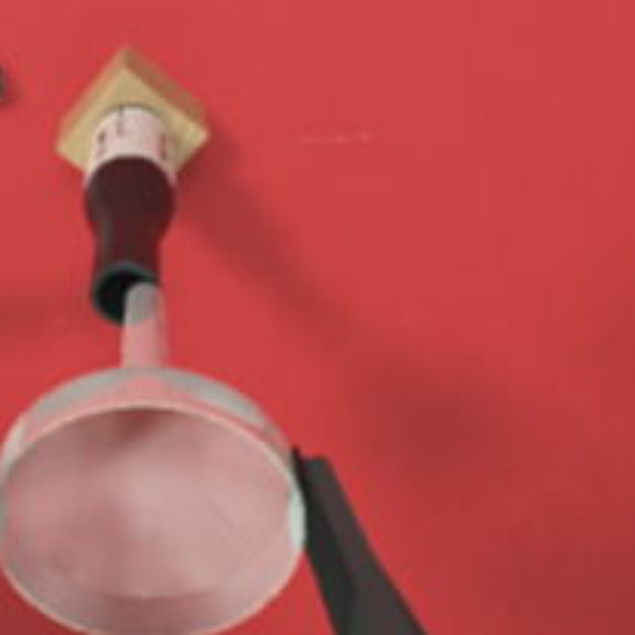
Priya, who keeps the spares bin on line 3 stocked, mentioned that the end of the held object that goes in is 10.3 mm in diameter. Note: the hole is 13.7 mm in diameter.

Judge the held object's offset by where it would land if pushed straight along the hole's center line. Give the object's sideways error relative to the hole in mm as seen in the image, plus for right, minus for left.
+4.7 mm

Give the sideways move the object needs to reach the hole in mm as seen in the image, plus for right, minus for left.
-4.7 mm

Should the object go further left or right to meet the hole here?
left
